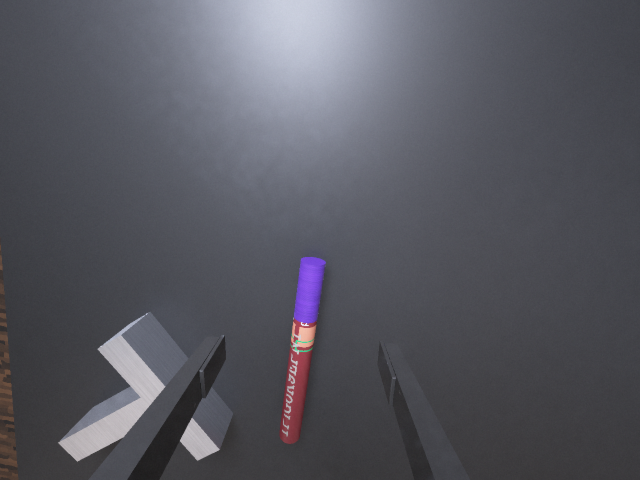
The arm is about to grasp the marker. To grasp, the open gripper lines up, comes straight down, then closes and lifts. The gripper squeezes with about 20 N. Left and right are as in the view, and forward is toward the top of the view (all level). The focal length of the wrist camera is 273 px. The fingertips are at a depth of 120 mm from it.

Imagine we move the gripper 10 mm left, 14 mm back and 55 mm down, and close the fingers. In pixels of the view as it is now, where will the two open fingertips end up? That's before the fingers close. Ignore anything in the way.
(241, 314) and (345, 317)

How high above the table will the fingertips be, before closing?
16 mm

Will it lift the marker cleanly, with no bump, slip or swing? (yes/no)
no

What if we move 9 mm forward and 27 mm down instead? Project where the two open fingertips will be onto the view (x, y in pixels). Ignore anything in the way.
(242, 299) and (369, 304)

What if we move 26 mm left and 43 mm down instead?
(206, 301) and (319, 305)

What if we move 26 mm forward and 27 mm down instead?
(239, 270) and (370, 275)

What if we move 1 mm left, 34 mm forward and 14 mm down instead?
(228, 262) and (374, 267)

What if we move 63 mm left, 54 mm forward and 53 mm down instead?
(142, 208) and (257, 212)

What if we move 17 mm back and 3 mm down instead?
(230, 374) and (374, 379)

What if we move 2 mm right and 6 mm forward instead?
(230, 335) and (384, 341)
